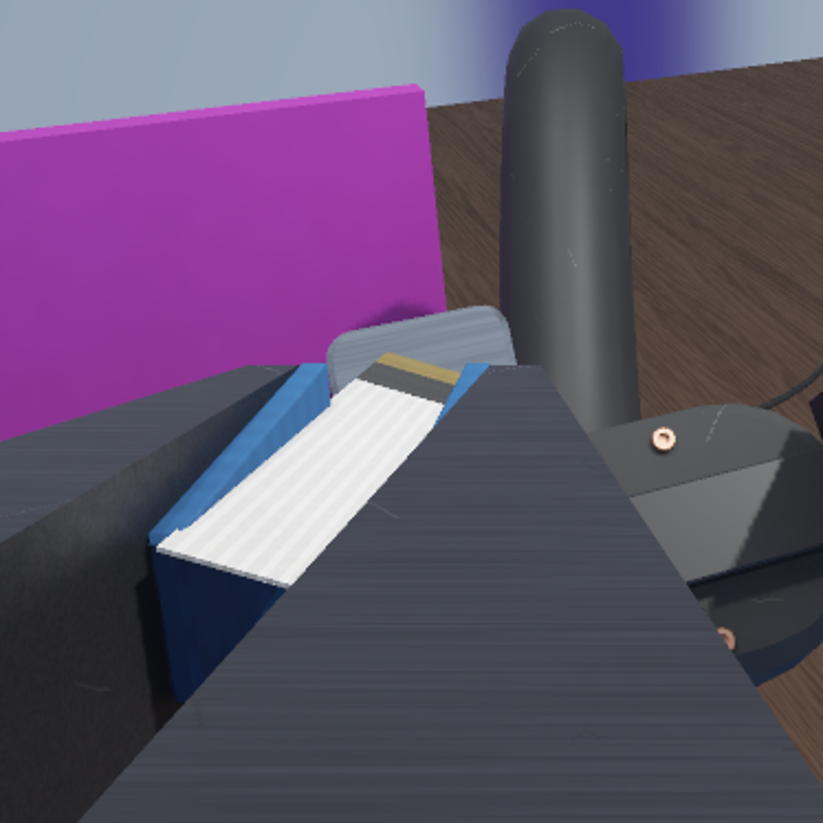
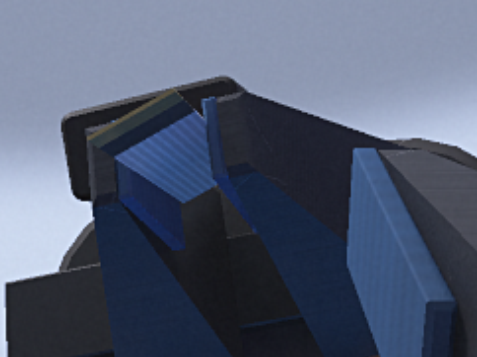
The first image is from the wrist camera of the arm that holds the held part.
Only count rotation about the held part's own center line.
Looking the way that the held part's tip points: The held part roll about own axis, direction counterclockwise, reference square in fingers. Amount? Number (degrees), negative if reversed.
-17
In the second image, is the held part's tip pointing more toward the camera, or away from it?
Toward
